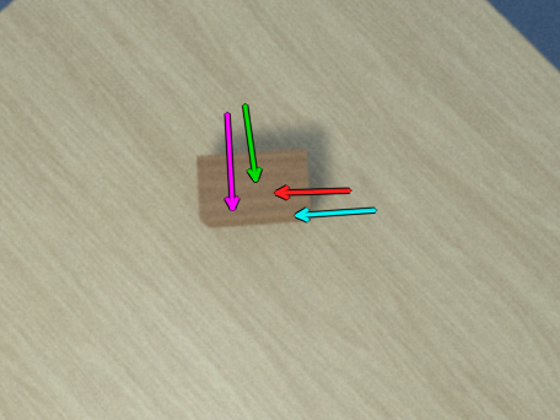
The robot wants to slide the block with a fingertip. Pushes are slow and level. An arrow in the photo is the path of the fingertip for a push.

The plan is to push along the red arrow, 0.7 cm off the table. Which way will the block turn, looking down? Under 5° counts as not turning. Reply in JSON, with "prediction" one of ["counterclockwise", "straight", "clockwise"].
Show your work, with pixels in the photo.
The push goes from [348, 190] to [277, 192].
In the photo, it goes mostly left.
The center of mass is at [255, 190].
The push's line passes through the center of mass.
Pushing left, through the center of mass, slides it with almost no turn.
Answer: {"prediction": "straight"}
